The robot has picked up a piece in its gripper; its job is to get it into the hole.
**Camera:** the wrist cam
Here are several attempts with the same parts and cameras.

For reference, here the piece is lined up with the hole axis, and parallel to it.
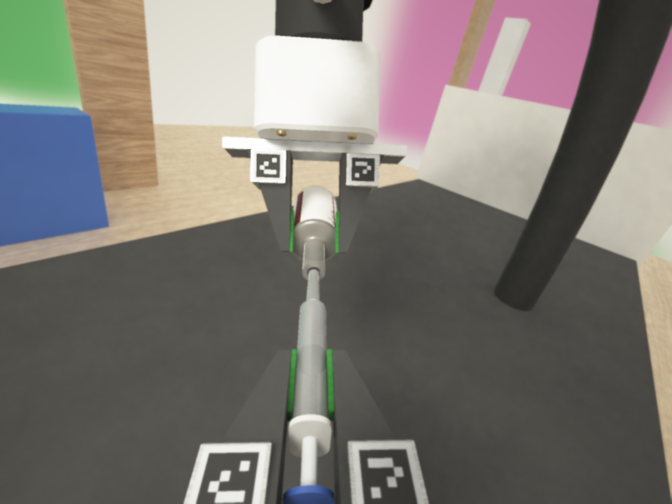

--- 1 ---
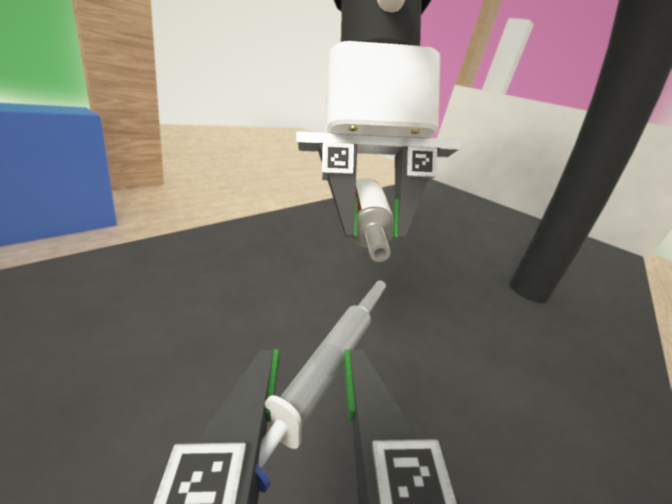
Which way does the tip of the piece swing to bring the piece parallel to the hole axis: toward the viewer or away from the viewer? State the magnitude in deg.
toward, 12°

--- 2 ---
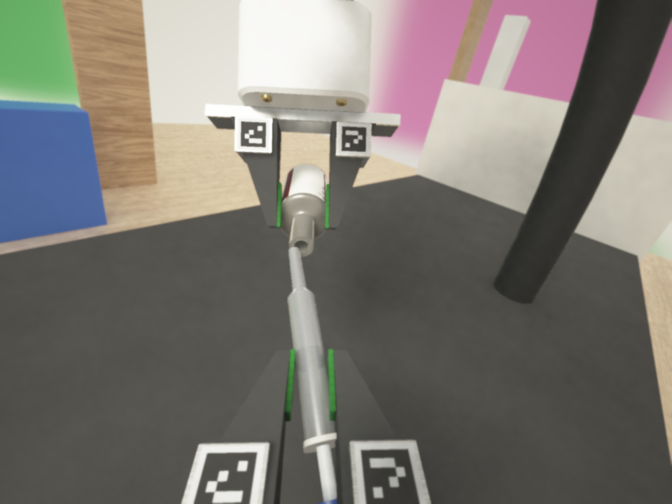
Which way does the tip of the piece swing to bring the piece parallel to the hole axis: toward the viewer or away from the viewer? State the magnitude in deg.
away, 17°

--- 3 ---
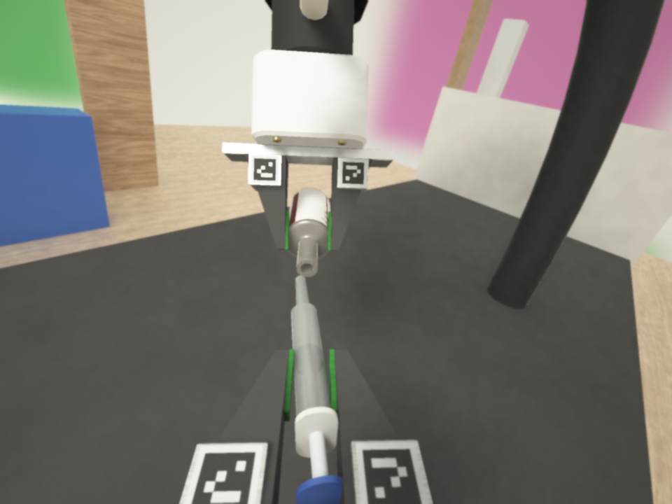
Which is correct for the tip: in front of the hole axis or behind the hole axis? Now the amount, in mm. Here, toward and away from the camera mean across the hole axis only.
in front, 2.3 mm
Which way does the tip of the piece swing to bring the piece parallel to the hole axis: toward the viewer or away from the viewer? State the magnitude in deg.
toward, 5°

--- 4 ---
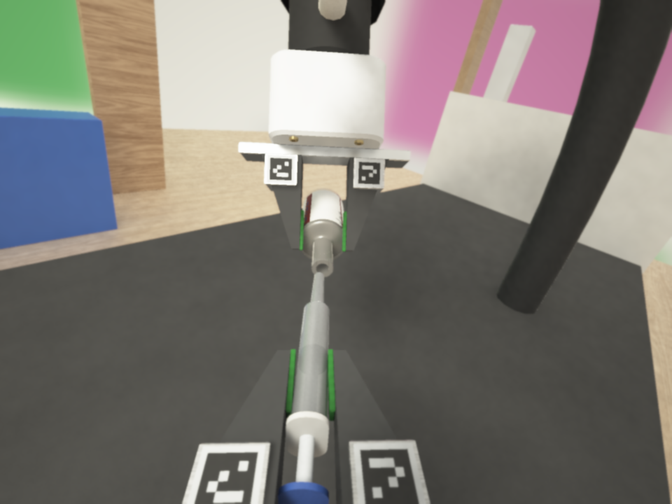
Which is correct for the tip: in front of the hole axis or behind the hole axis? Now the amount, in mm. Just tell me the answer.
in front, 3.1 mm
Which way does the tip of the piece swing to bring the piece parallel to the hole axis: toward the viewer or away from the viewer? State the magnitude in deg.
toward, 1°

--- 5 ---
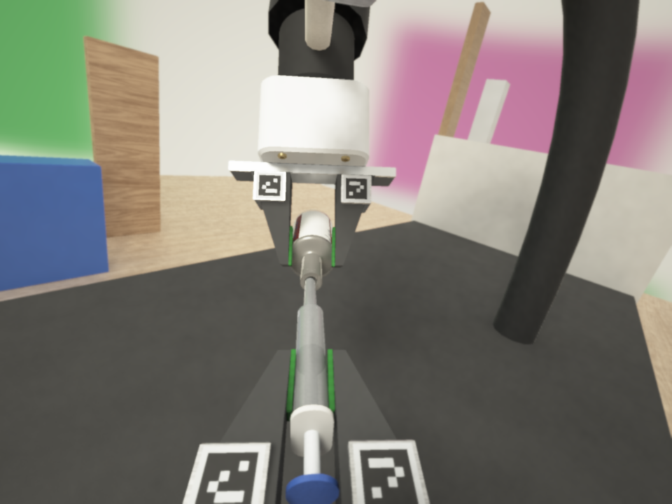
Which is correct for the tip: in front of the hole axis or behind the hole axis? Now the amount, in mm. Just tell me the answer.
in front, 3.1 mm
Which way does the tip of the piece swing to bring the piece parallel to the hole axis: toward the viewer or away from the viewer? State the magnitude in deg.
away, 2°

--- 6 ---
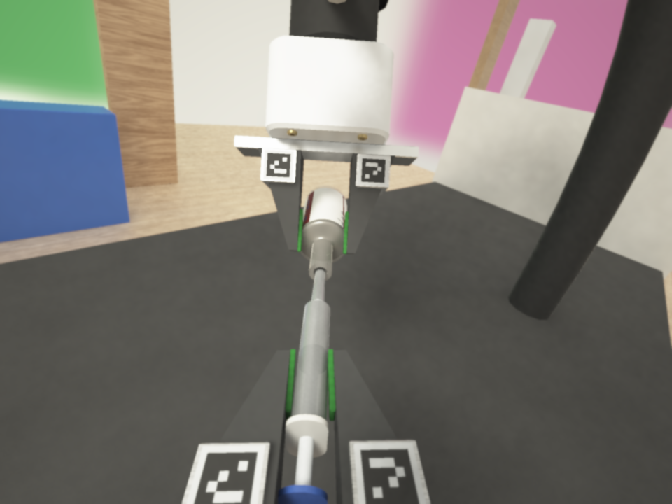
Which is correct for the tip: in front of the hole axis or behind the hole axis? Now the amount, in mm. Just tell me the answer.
behind, 0.4 mm
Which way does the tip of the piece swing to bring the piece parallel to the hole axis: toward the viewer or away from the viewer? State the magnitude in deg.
0°

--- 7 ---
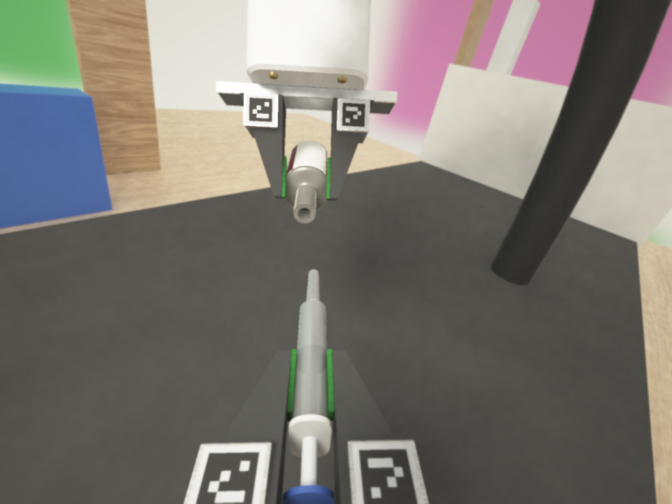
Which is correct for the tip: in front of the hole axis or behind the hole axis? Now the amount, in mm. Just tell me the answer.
behind, 20.1 mm
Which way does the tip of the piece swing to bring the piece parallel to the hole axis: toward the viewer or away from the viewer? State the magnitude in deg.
toward, 2°
